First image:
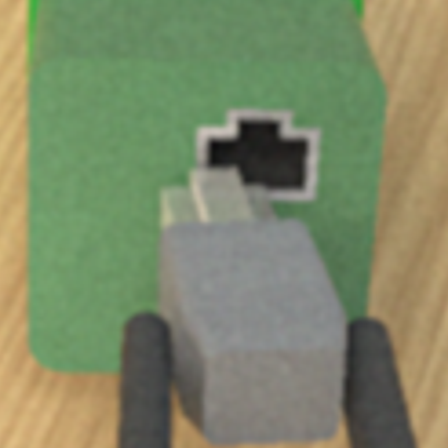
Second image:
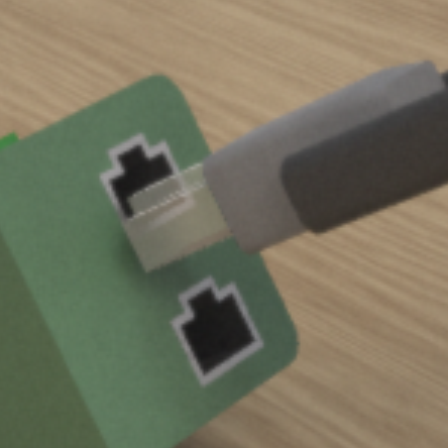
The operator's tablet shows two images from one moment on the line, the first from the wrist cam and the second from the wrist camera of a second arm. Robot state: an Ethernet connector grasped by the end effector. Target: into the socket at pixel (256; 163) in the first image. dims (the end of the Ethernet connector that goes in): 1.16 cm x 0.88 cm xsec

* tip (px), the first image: (211, 211)
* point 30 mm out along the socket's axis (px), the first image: (279, 286)
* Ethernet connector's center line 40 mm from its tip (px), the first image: (272, 394)
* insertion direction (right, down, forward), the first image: [-0.02, -0.42, 0.91]
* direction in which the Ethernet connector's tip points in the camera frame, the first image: [-0.11, -0.41, 0.91]
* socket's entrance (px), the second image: (148, 190)
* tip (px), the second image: (156, 233)
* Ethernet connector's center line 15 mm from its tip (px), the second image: (250, 192)
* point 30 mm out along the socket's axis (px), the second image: (327, 110)
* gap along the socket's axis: 0.3 cm
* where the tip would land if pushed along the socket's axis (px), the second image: (141, 240)
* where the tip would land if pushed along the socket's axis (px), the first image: (210, 201)

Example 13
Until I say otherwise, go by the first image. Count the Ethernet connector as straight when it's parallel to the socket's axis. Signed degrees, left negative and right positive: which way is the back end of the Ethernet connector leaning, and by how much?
+5°

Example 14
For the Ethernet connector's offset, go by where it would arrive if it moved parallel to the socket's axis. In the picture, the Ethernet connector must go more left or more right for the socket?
More right

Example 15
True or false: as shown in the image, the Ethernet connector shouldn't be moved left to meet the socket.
True

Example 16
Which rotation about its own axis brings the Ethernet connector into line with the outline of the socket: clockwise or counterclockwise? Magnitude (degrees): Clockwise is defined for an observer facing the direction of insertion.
0°

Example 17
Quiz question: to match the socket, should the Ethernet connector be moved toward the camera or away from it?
Toward it

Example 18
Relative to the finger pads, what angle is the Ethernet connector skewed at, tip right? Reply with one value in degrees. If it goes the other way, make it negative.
-7

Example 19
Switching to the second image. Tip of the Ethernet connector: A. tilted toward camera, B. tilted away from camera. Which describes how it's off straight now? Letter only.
A
